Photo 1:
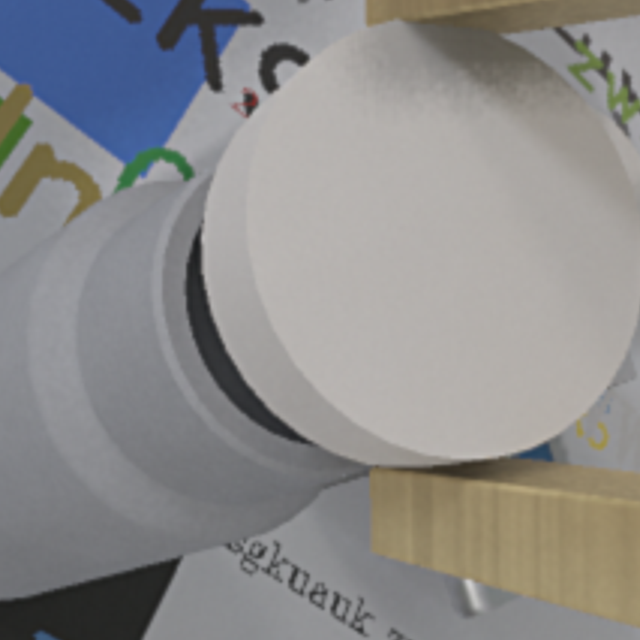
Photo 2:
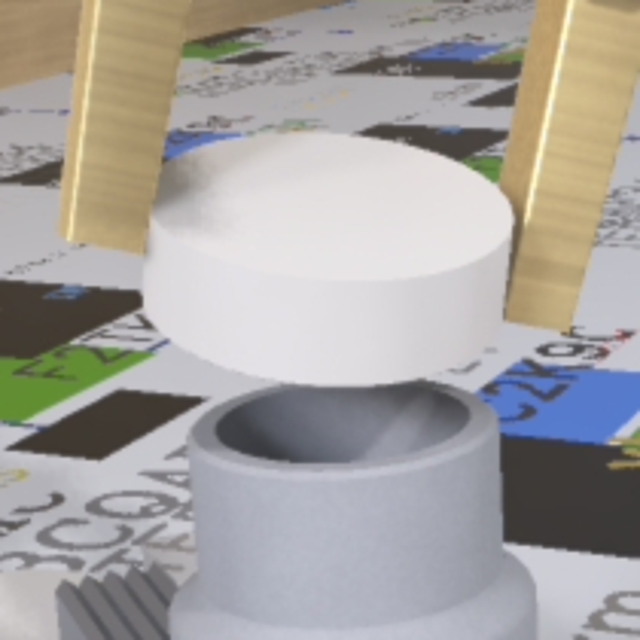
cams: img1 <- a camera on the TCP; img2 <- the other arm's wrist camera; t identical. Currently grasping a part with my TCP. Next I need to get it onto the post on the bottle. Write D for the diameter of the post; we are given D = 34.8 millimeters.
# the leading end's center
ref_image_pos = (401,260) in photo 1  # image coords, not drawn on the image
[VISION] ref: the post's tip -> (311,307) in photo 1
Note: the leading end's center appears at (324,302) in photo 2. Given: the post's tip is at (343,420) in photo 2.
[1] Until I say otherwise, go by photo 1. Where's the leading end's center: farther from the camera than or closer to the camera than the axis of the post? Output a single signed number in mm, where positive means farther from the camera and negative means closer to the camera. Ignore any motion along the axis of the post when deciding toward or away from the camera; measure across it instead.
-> 2
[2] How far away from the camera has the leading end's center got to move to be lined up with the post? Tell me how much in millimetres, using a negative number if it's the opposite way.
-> -2
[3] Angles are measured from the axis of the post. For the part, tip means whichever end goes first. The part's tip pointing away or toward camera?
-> away
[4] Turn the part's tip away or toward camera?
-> toward
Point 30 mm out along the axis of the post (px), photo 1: (503,216)
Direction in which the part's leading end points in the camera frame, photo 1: [-0.48, 0.19, 0.85]
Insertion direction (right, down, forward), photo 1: [-0.64, 0.28, 0.71]
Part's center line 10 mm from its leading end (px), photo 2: (329,219)
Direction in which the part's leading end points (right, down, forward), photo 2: [-0.12, 0.88, 0.46]
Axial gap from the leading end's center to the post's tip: 13 mm
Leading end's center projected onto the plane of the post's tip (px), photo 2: (331,416)
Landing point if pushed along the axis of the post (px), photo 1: (324,297)
